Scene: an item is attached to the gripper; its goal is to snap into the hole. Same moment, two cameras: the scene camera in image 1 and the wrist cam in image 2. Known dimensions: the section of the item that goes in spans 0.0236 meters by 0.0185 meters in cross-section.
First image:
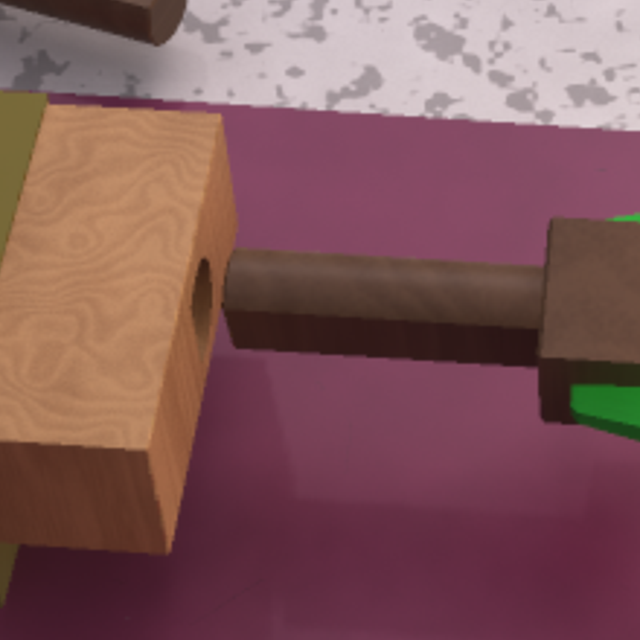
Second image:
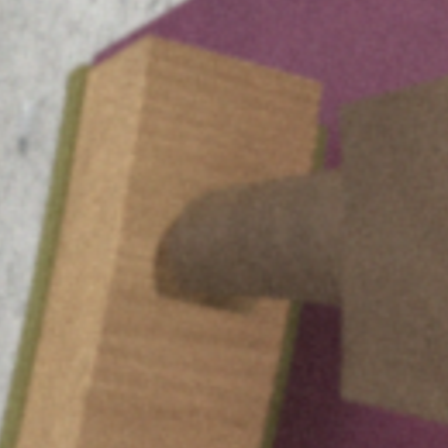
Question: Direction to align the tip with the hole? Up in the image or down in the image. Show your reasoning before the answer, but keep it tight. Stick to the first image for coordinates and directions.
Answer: Tip at (231, 301), hole at (201, 311)
Gap along the axis ≈ 6.0 mm
Pushed straight in, it lands at (203, 299)
Its miss has a component of 12.3 px up in the image
Scale that way ≈ 4.61 px/mm
Offset = 12.3 / 4.61 = 2.7 mm
Final answer: down
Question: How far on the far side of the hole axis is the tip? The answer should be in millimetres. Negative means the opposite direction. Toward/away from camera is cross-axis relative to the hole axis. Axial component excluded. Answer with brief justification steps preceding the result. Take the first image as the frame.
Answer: The first image: tip at (231, 301), hole at (201, 311)
The second image: tip at (227, 252), hole at (211, 270)
Let g be the gap along the axis, d the offset away from the first image's camera, and s the offset downward in the first image
s ≈ -2.7 mm
In the first image it looks 6.3 mm out along the axis: 0.98 g + 0.19 d = 6.3
In the second image it looks 2.8 mm out along the axis: 0.4 g + 0.8 d + 0.44 s = 2.8
Solving: g = 6.0 mm, d = 2.0 mm
Final answer: 2.0
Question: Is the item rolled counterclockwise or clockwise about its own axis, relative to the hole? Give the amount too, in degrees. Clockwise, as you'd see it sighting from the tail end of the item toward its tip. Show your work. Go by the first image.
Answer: Across its tip, its midline runs from (225, 336) to (236, 266)
Matched to the hole, that would run from (224, 332) to (237, 271)
So it's rolled about 12° counterclockwise
Final answer: 12 degrees counterclockwise
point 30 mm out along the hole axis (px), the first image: (338, 320)
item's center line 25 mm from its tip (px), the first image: (344, 308)
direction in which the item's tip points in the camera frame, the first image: [-0.99, -0.06, 0.09]
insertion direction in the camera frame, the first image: [-0.99, -0.06, 0.09]
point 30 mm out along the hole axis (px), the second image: (285, 272)
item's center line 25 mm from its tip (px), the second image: (290, 251)
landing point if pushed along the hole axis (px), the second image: (214, 252)
